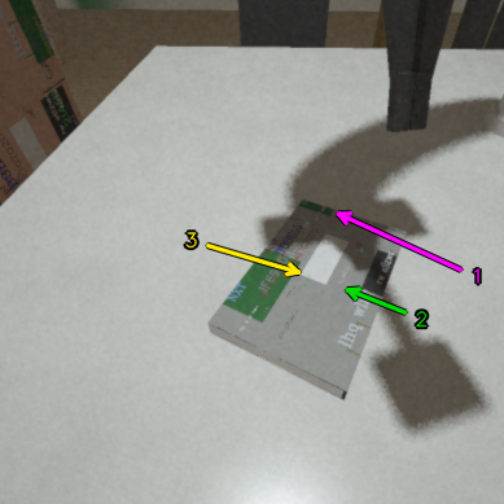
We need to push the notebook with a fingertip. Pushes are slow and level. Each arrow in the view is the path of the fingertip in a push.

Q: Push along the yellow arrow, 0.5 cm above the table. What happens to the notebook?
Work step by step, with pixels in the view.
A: The push goes from (208, 245) to (298, 272).
In the view, it goes mostly right.
The center of mass is at (318, 276).
The push's line passes through the center of mass.
Pushing right, through the center of mass, slides it with almost no turn.
Answer: It slides along with almost no turn.
